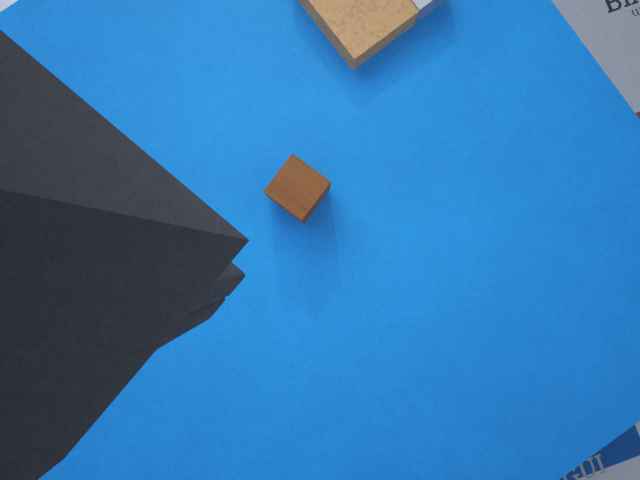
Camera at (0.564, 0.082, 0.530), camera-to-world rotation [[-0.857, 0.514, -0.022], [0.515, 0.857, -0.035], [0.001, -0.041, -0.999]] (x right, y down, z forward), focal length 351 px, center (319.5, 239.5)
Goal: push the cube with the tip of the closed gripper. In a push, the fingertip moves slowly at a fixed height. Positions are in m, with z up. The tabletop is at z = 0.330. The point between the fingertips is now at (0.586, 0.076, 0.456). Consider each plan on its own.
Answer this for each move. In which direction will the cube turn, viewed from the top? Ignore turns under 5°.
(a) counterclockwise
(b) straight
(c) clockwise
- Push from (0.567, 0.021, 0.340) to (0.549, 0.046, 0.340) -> c
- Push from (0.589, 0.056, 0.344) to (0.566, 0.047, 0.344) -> c
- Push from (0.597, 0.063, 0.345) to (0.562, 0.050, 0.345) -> b
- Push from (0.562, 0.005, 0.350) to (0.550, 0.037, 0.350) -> c
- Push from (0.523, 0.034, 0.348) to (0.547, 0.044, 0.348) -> b
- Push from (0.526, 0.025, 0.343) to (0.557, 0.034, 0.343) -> a
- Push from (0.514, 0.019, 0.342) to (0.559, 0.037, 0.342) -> a
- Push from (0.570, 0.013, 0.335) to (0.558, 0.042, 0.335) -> b
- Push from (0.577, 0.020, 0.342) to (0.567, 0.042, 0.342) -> a
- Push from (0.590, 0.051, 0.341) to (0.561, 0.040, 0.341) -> c
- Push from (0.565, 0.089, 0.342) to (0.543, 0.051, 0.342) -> a
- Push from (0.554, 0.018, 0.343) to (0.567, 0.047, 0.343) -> a
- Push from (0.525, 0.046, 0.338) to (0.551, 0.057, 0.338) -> c
